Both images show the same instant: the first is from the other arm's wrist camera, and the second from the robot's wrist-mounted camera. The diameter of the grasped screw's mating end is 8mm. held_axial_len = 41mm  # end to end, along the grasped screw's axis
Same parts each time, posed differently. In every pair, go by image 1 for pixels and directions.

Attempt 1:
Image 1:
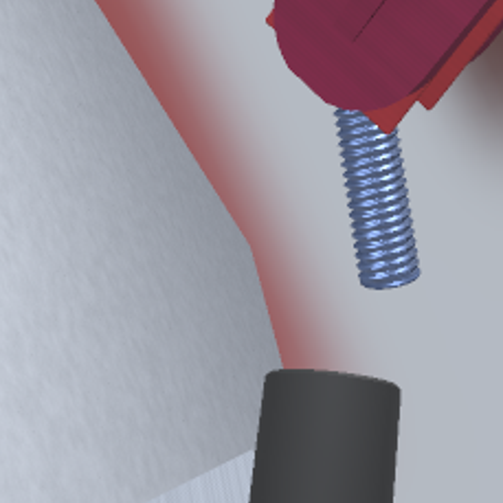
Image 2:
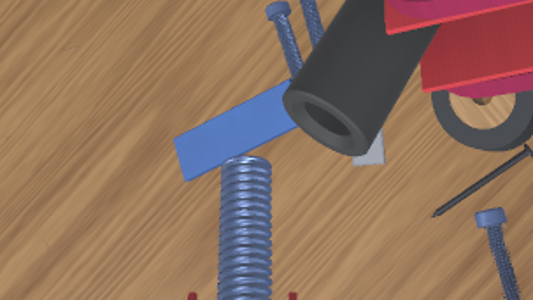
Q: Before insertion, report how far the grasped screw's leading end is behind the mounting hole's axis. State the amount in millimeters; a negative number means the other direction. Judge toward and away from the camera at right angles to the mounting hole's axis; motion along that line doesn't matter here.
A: 3.9
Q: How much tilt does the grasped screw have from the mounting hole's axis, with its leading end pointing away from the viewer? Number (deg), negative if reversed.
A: 30

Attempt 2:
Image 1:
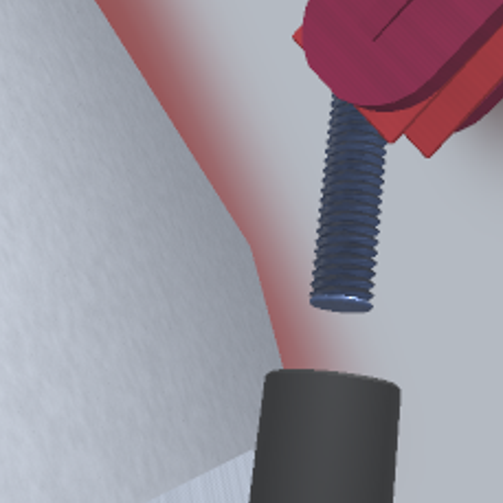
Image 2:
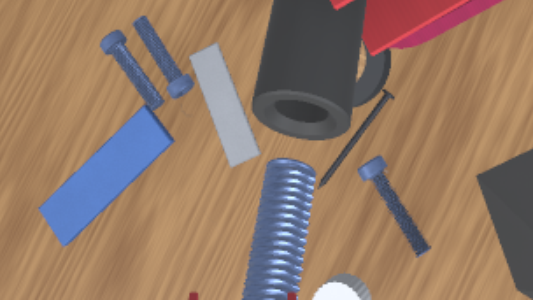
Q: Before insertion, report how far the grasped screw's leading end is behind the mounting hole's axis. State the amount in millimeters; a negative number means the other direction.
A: 0.0
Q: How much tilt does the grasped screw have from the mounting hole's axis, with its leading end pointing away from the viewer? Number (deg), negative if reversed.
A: 0

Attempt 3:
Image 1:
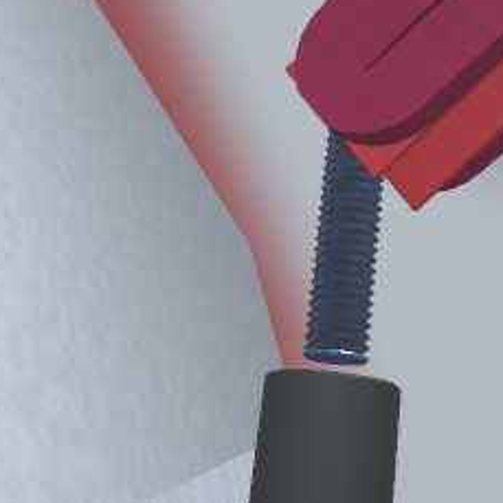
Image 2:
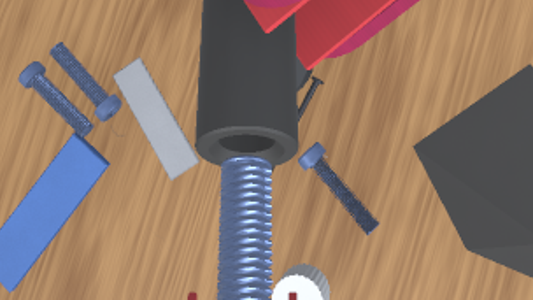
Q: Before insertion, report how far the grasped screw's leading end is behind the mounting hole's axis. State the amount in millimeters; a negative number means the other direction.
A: 0.0
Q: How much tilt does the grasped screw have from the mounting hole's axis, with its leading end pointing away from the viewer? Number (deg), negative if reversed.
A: 0

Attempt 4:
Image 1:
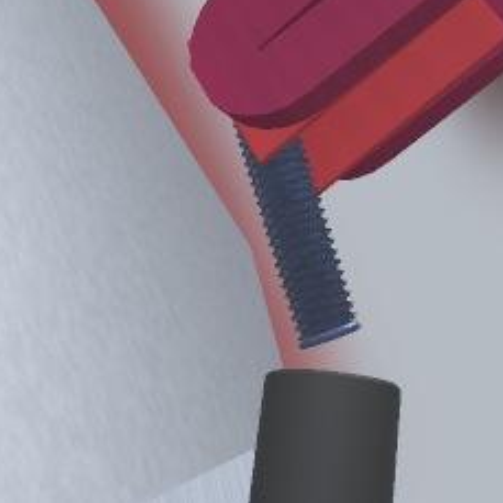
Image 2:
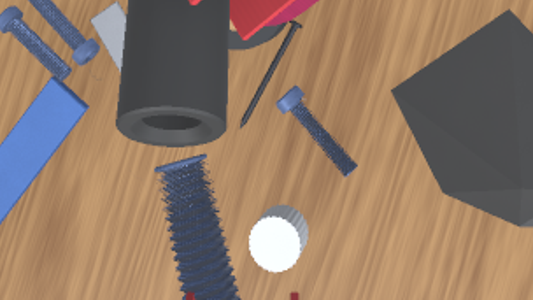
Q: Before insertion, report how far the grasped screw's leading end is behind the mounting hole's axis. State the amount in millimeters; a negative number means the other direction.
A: -1.3
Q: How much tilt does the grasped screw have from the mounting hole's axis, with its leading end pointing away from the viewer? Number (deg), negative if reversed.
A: 5

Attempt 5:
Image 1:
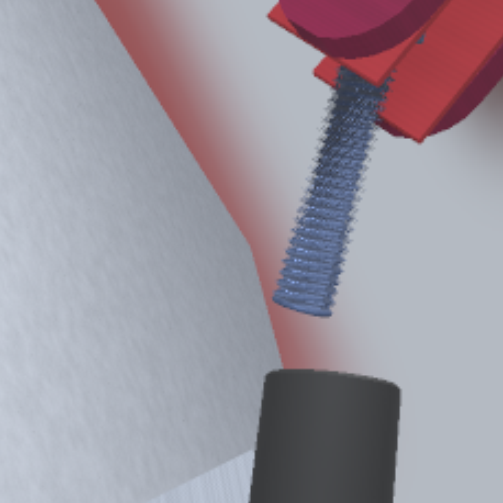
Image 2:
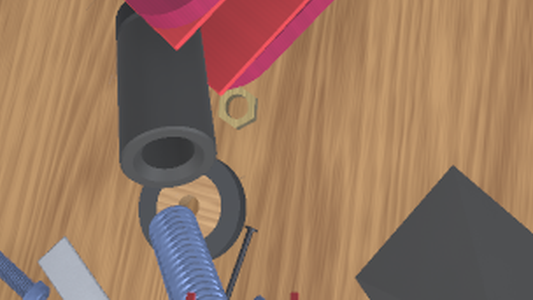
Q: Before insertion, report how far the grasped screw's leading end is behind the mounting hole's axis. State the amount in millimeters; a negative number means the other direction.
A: 3.0
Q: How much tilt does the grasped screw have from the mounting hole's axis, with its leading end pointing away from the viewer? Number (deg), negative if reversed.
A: 17
